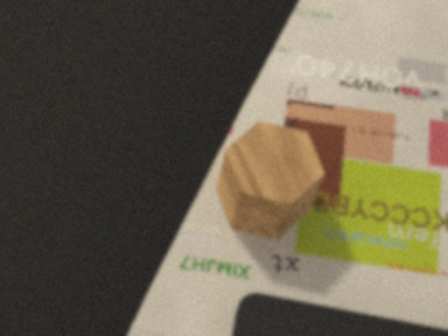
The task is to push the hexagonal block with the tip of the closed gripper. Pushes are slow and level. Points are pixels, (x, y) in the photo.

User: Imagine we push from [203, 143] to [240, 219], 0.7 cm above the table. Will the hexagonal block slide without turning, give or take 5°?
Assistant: No.
